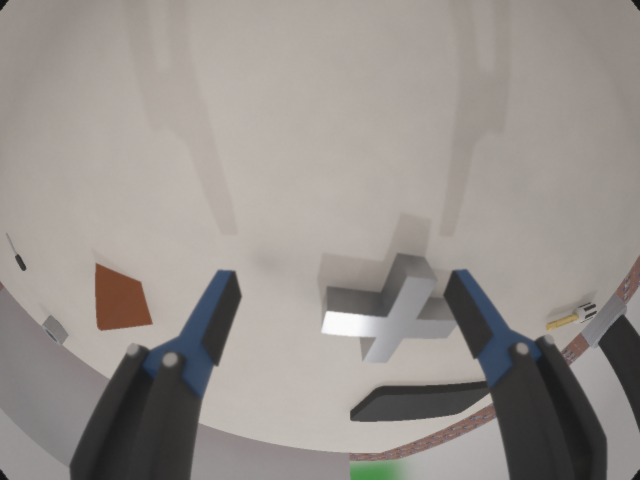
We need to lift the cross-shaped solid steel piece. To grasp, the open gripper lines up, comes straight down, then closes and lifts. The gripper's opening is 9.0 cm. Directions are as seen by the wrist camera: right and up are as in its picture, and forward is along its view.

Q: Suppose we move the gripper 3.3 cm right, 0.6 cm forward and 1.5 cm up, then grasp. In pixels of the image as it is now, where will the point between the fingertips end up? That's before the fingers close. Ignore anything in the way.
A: (417, 247)

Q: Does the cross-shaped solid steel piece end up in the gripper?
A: No

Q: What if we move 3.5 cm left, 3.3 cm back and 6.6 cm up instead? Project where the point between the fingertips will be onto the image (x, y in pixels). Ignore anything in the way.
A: (244, 89)

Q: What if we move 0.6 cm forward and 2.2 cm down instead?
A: (344, 331)

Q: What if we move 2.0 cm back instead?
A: (354, 297)

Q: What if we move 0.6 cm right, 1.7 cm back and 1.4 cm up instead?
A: (369, 253)

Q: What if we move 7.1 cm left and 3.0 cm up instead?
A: (185, 215)
